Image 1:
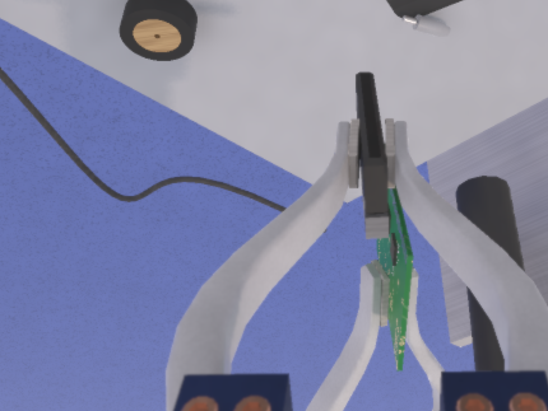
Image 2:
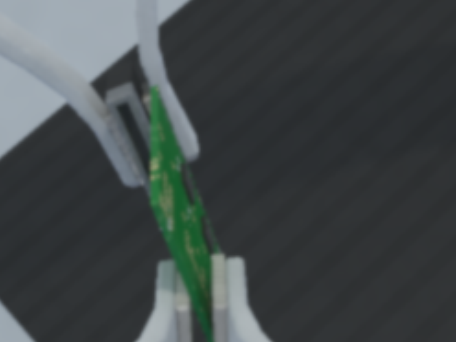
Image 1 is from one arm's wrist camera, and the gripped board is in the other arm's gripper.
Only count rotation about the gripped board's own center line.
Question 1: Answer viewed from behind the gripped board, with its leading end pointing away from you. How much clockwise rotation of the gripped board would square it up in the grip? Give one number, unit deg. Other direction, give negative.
15
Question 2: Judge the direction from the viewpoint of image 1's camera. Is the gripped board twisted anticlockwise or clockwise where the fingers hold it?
clockwise
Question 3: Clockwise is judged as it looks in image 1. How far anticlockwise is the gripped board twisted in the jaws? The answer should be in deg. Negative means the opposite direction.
-15
